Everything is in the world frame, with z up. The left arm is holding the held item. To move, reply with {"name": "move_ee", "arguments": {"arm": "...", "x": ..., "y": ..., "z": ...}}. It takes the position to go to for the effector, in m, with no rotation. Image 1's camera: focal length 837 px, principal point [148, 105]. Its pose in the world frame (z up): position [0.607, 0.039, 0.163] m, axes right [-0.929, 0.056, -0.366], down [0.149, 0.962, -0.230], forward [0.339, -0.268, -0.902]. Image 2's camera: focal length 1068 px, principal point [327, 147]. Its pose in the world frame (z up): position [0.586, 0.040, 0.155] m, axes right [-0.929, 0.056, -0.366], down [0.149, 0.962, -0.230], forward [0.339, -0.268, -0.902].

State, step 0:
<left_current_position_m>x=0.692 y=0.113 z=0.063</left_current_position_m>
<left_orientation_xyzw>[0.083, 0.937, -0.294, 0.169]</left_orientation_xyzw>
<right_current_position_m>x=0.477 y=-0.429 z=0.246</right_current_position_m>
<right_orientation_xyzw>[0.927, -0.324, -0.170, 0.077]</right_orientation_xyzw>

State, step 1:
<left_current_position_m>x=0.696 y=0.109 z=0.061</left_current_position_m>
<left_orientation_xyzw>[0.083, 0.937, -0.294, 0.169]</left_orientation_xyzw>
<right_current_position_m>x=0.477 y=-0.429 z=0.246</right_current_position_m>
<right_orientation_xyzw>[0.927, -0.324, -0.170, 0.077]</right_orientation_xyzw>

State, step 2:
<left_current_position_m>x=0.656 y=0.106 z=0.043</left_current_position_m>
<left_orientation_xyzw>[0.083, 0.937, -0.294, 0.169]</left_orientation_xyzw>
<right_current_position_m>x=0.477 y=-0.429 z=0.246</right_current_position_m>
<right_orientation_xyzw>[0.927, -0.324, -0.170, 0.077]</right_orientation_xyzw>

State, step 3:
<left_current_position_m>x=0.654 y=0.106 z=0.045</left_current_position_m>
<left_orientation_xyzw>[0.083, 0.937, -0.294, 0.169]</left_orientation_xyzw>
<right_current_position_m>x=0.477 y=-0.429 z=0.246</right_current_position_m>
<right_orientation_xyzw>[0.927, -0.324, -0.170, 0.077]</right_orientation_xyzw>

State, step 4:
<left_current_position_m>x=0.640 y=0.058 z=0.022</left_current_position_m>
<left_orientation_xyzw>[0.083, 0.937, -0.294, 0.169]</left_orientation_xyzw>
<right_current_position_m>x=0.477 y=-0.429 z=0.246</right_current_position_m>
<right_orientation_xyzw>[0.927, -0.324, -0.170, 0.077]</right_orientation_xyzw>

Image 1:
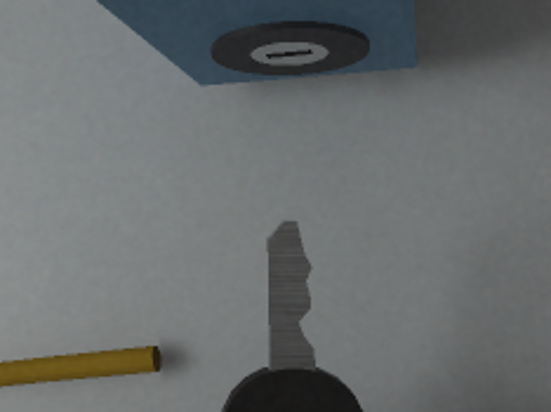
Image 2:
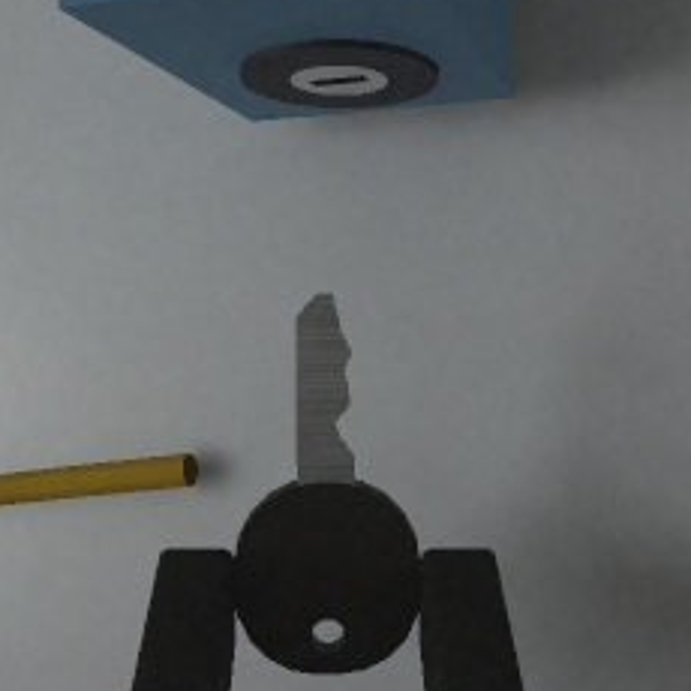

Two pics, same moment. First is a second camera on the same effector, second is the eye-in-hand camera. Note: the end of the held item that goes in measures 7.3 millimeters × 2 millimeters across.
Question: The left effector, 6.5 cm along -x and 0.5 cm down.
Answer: {"name": "move_ee", "arguments": {"arm": "left", "x": 0.575, "y": 0.058, "z": 0.017}}
